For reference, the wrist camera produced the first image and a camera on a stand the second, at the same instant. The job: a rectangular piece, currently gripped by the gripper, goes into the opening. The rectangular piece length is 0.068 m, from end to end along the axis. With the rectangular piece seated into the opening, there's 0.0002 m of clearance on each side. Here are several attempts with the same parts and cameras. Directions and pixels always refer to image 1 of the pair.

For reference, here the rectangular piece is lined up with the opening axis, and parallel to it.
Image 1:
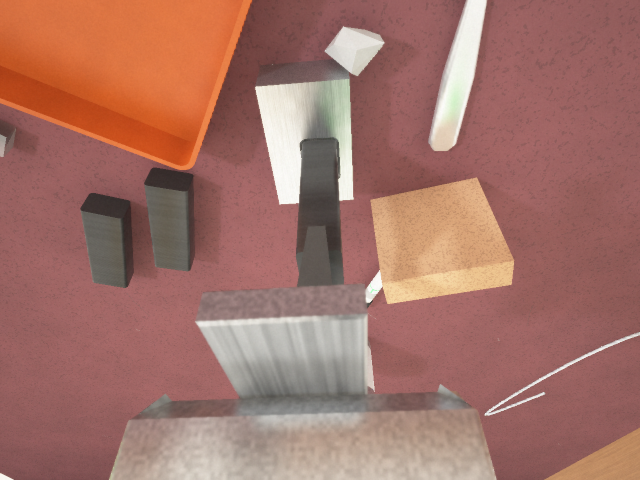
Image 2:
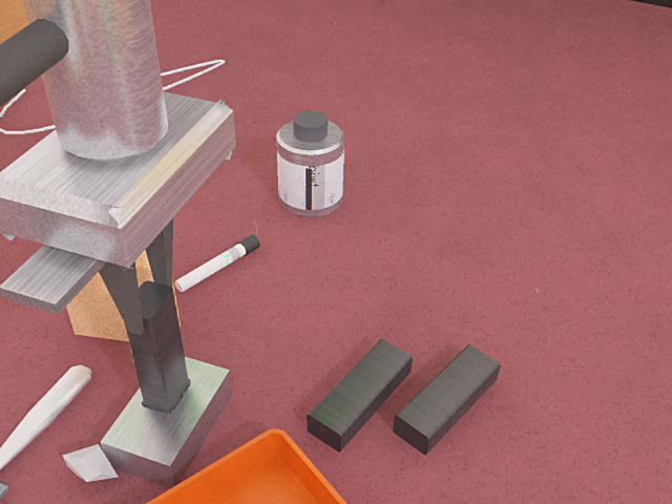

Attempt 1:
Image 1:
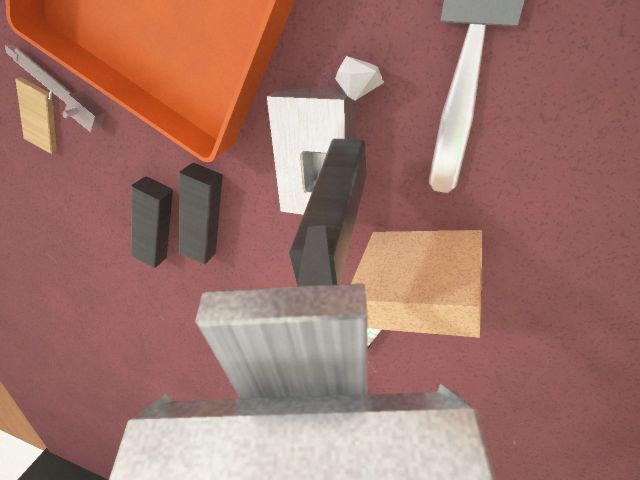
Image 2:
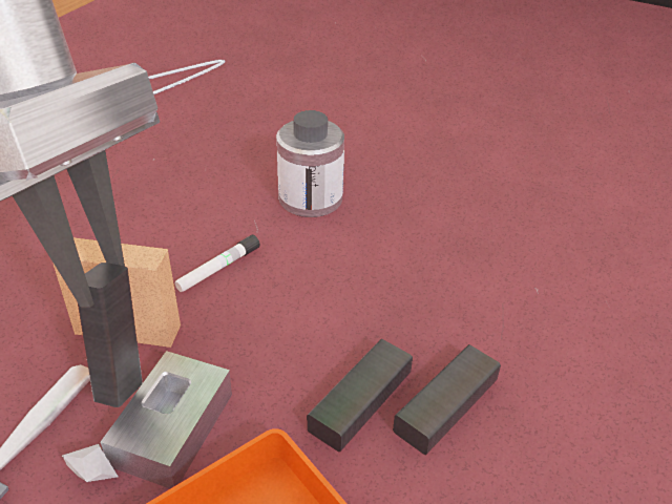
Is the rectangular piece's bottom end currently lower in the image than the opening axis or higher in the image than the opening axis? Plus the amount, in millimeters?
14.2 mm higher
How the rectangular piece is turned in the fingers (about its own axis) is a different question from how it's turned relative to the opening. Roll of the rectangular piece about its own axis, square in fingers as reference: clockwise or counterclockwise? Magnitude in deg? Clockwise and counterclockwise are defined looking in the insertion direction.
1° counterclockwise
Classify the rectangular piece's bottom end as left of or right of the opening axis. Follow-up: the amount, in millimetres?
18.6 mm right
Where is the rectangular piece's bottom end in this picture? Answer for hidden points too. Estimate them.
[349, 159]
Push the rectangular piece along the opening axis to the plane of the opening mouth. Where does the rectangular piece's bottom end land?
[353, 153]

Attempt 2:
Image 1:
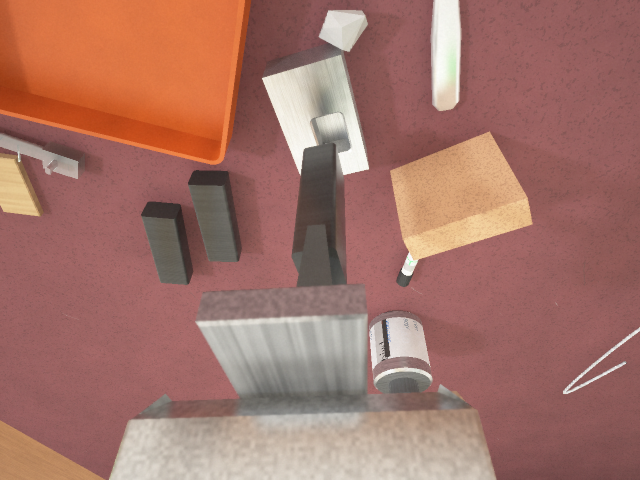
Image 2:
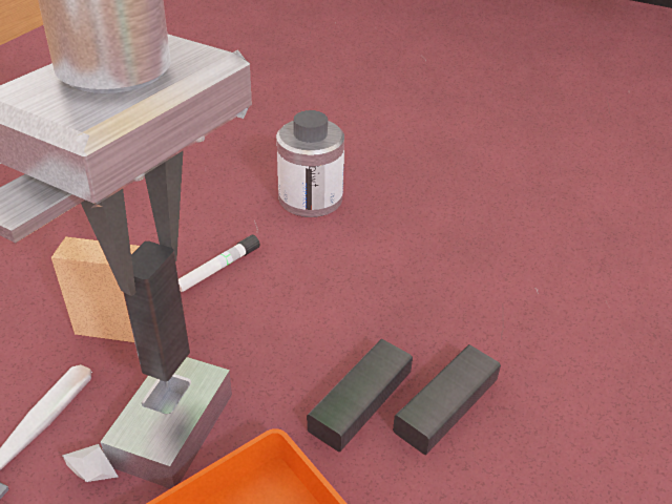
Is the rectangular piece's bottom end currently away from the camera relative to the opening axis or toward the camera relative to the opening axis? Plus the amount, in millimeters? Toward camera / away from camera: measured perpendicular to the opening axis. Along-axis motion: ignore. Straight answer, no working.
0.9 mm away
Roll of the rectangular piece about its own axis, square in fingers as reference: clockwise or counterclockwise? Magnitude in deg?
9° counterclockwise
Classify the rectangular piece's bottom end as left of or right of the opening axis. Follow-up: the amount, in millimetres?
3.6 mm left
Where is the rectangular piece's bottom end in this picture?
[324, 165]
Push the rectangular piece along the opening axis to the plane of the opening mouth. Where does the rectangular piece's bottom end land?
[324, 137]

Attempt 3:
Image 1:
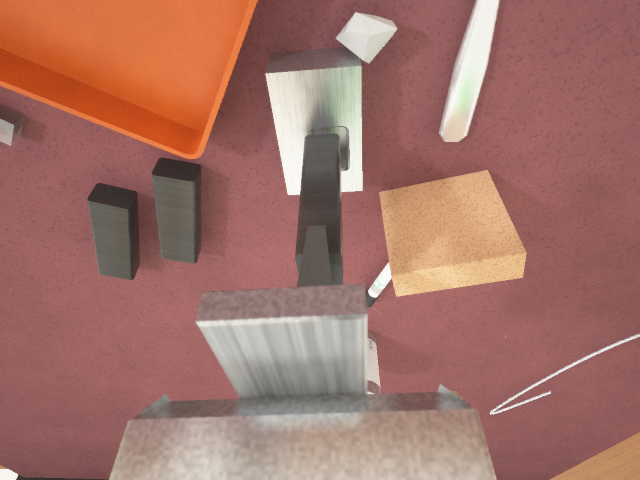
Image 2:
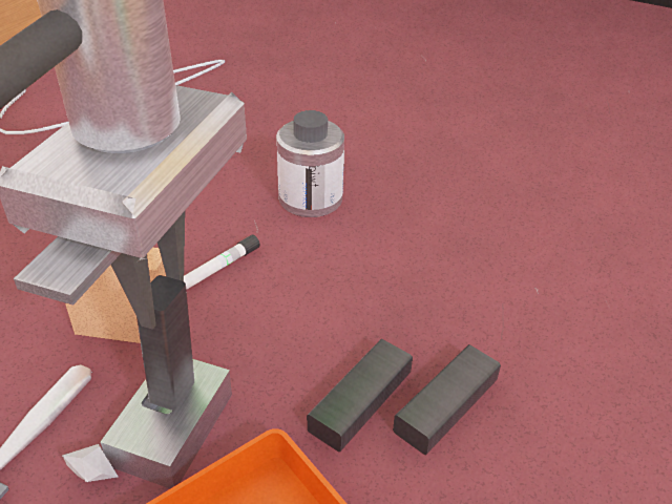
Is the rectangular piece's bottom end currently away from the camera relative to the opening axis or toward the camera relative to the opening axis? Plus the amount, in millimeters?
0.8 mm away
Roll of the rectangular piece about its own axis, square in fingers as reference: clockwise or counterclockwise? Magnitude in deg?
0°
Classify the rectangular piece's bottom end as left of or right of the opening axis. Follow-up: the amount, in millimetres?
3.3 mm left
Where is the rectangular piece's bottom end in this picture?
[323, 154]
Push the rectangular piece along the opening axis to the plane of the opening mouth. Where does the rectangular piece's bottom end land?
[323, 152]
